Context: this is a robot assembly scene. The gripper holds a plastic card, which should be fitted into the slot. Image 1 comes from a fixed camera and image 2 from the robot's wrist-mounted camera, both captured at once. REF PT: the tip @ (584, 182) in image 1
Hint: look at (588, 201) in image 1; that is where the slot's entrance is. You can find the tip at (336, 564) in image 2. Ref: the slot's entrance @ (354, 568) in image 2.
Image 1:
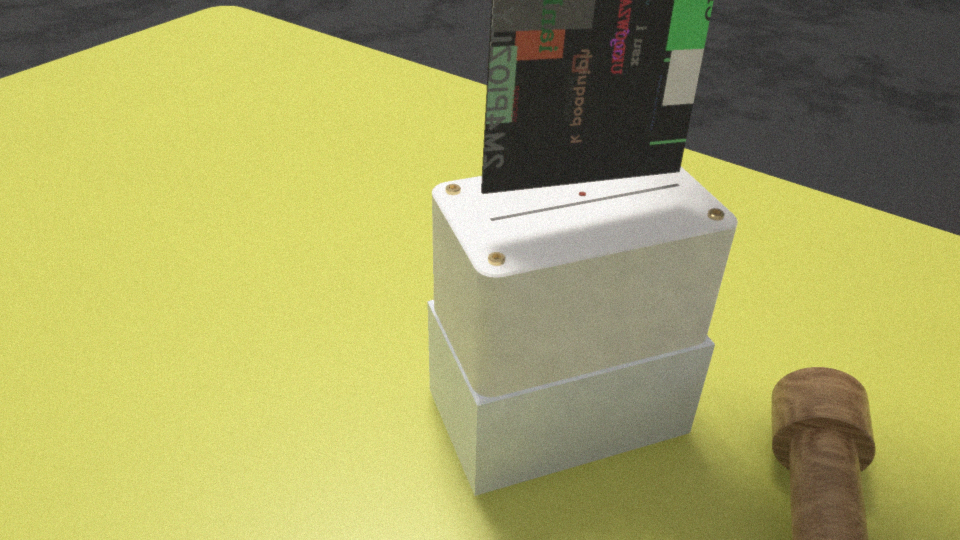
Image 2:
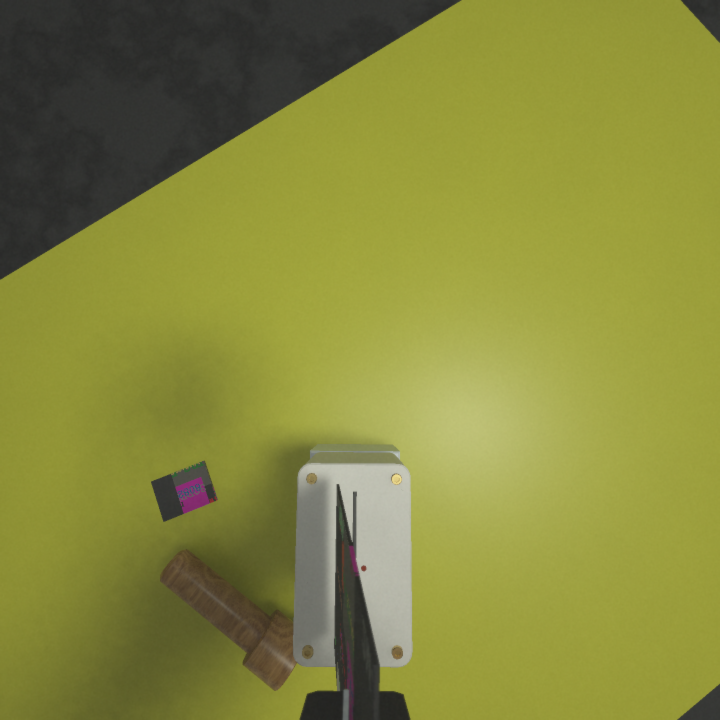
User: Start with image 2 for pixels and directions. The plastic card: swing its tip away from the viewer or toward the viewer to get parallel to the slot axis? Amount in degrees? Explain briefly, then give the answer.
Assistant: If it were straight, the plastic card would be seen about 21° from end-on
It's seen about 25° from end-on
Its back end leans 25 - 21 = 4° away from the viewer, so its tip points toward the viewer
So: 4° away
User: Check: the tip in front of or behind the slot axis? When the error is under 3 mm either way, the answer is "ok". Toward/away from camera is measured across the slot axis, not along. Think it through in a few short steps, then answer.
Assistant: Image 2: tip at (336, 564), slot at (354, 568)
Image 1: tip at (584, 182), slot at (588, 201)
Let g be the gap along the axis, d the offset away from image 2's camera, and s the offset to the right in image 2
s ≈ -6.3 mm
In image 2 it looks -1.1 mm out along the axis: 0.36 g + 0.93 d + 0.05 s = -1.1
In image 1 it looks 4.5 mm out along the axis: 0.85 g + 0.24 d + 0.48 s = 4.5
Solving: g = 10.2 mm, d = -4.8 mm
So: in front
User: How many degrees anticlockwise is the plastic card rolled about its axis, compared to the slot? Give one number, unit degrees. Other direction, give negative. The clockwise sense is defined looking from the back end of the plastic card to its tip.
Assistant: 0
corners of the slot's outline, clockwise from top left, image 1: (492, 217), (674, 183), (677, 186), (494, 220)
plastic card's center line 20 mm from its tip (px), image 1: (594, 103)
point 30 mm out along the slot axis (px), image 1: (601, 94)
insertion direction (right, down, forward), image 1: [-0.02, 0.79, 0.61]
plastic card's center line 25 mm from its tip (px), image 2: (341, 606)
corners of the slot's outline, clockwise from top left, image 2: (353, 493), (356, 493), (355, 646), (351, 646)
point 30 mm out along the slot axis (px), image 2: (353, 610)
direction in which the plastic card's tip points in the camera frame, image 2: [-0.11, 0.06, 0.99]
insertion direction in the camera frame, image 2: [-0.01, 0.13, 0.99]
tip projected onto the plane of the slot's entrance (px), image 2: (338, 553)
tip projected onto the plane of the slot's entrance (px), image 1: (580, 217)
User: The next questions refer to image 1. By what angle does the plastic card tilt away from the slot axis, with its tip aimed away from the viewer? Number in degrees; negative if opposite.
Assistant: -7
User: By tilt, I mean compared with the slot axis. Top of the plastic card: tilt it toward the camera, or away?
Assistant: Toward
